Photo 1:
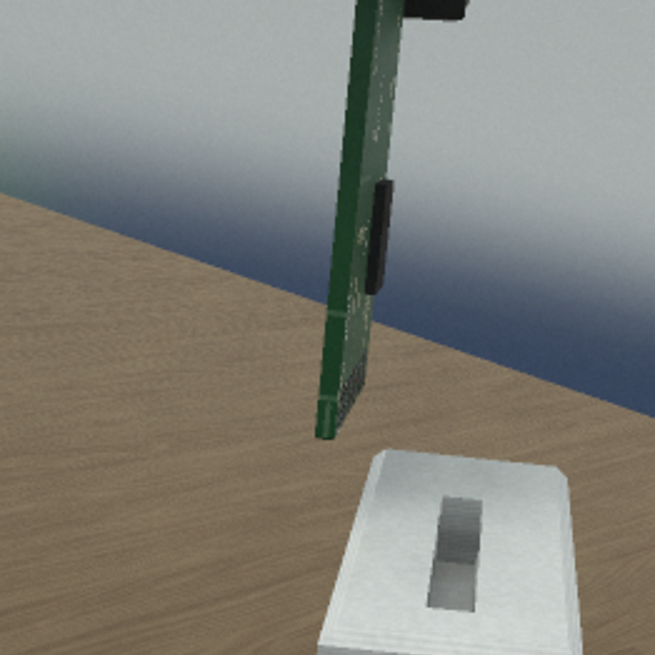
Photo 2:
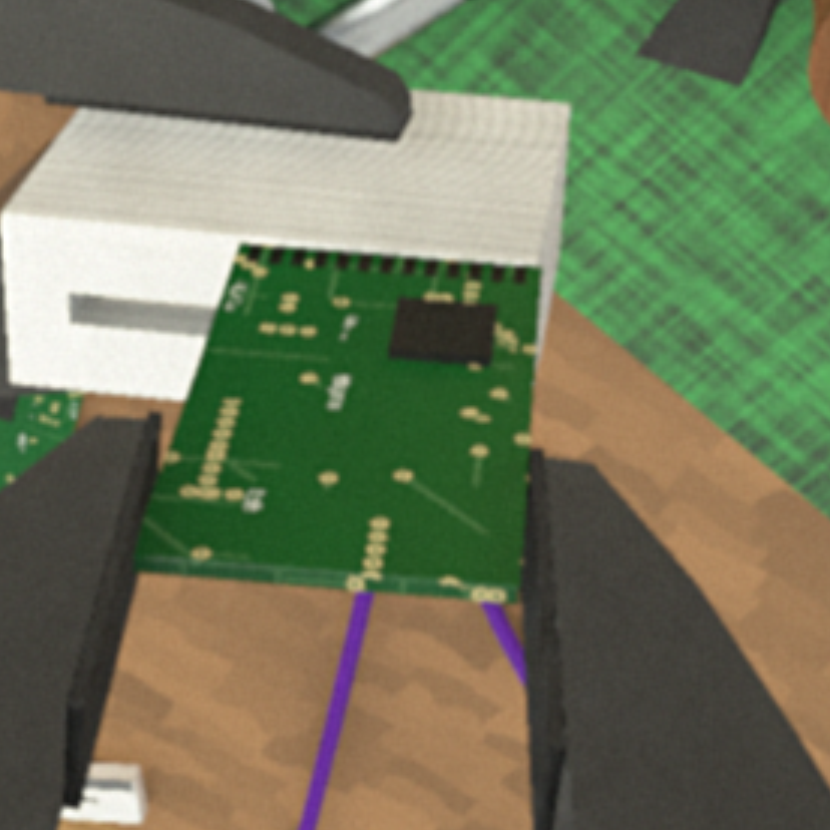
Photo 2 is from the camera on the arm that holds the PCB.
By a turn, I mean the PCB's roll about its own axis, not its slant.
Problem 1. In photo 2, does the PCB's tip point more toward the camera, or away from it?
Away
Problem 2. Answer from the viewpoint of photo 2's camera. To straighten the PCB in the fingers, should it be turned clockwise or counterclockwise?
Clockwise
